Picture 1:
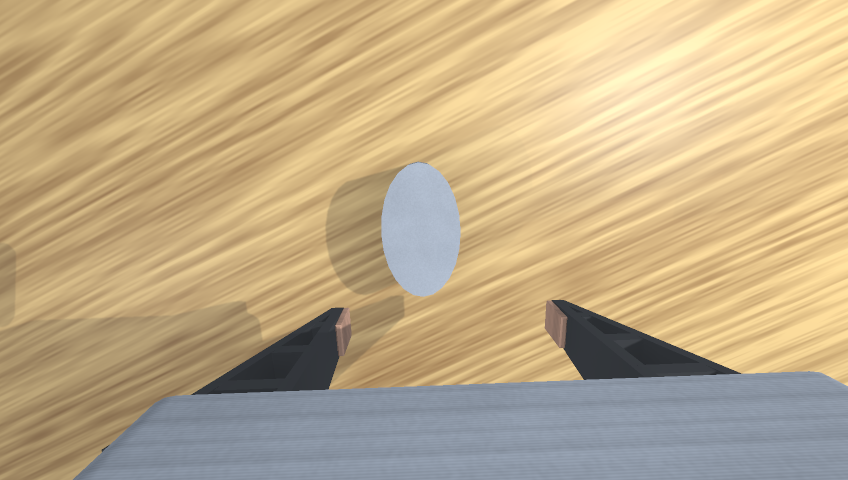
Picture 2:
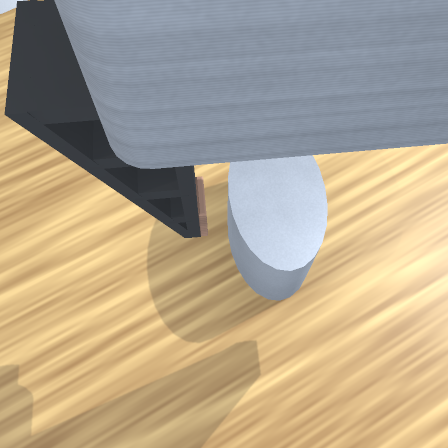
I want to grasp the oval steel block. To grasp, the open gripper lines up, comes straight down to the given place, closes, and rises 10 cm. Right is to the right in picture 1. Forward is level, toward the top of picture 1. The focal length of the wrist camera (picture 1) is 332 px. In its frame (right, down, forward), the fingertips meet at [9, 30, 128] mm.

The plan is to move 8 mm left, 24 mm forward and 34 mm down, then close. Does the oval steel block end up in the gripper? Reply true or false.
false

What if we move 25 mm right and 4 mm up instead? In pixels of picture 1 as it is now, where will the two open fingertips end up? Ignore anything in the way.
[416, 326] and [616, 319]

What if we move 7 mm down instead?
[354, 313] and [538, 306]

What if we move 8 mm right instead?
[370, 321] and [564, 314]

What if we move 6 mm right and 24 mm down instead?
[374, 296] and [539, 290]

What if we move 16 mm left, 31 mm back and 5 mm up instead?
[311, 400] and [502, 393]

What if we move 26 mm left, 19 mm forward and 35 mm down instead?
[307, 249] and [466, 244]

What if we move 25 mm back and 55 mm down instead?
[372, 315] and [504, 310]

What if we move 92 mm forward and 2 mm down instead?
[337, 57] and [567, 51]
